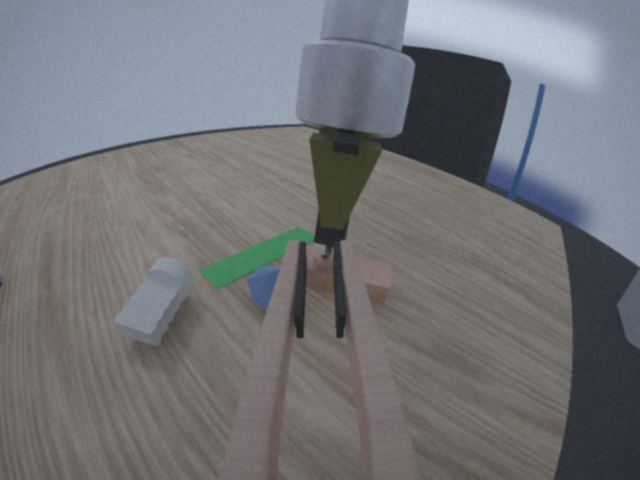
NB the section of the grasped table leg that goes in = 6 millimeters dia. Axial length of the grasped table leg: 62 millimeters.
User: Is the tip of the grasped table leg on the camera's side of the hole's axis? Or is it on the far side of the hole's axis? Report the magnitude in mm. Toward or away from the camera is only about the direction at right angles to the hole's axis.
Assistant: Far side, 1.3 mm
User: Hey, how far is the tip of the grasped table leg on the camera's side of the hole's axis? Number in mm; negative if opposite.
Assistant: -1.3
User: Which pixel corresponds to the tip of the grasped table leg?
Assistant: (328,254)
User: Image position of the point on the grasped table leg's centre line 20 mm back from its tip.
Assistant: (331,232)
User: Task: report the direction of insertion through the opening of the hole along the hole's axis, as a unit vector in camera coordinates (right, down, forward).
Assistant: [-0.12, 0.85, 0.52]
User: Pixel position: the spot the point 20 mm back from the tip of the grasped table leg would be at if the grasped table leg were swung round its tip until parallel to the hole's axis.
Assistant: (331,233)
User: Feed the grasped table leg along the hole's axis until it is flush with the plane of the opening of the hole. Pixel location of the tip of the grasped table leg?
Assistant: (327,256)
